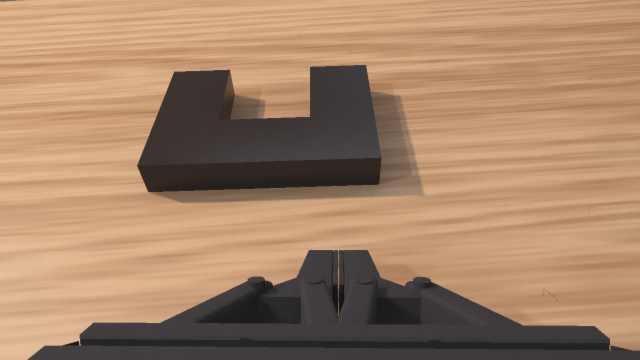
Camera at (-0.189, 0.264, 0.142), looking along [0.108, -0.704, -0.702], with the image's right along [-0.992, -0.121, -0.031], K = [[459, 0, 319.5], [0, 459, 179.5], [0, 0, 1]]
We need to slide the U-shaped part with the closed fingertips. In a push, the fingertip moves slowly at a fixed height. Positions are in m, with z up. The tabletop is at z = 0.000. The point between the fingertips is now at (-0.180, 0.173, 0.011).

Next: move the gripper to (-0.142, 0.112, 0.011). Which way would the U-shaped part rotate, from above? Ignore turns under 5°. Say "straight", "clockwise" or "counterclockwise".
straight
